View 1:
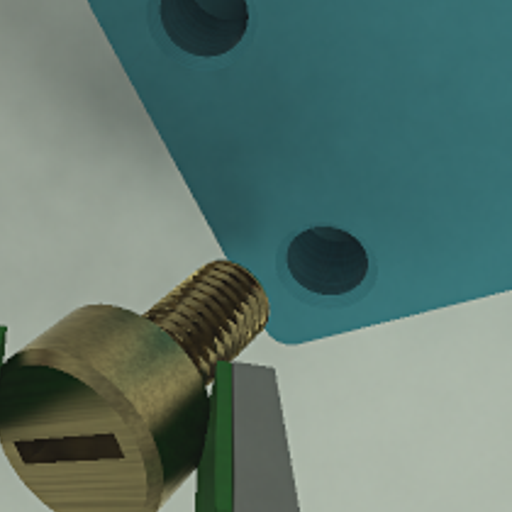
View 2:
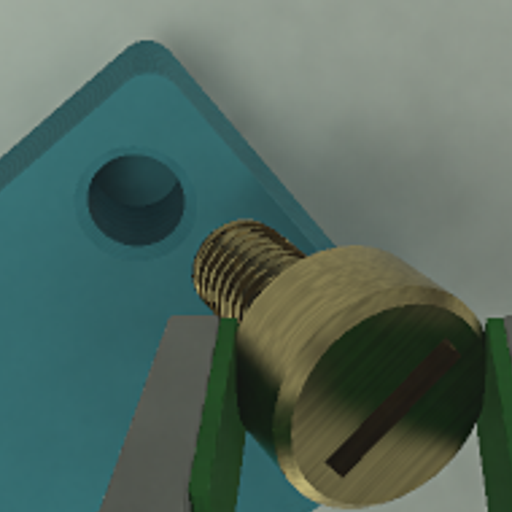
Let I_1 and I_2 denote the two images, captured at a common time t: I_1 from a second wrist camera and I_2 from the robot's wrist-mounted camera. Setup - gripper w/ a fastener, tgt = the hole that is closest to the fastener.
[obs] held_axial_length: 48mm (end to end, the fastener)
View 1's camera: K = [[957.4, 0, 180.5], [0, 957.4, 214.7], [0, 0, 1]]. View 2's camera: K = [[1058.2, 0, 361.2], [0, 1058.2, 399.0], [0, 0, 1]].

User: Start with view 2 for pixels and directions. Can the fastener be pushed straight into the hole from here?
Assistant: Not yet. Swing the fastener's back end 17.7° left, pivoting on its tip. Shift the fastener 14.9 mm left and 3.6 mm to the near side. Then slide it straight in.
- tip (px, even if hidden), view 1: [232, 297]
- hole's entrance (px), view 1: [325, 266]
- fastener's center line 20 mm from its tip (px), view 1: [172, 352]
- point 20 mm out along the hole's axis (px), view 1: [311, 326]
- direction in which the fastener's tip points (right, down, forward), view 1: [0.53, -0.38, 0.76]
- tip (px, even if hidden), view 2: [238, 266]
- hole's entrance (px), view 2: [136, 205]
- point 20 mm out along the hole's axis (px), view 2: [137, 249]
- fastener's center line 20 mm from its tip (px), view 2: [293, 317]
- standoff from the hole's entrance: 22.3 mm
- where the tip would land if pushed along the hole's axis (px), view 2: [227, 216]
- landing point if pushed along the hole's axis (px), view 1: [255, 234]
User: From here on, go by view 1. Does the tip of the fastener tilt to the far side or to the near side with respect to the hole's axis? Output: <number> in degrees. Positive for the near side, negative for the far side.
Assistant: -0.6
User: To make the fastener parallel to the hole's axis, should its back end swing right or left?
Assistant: right
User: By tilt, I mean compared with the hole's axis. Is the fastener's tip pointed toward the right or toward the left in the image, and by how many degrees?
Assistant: Toward the right, 17.7°
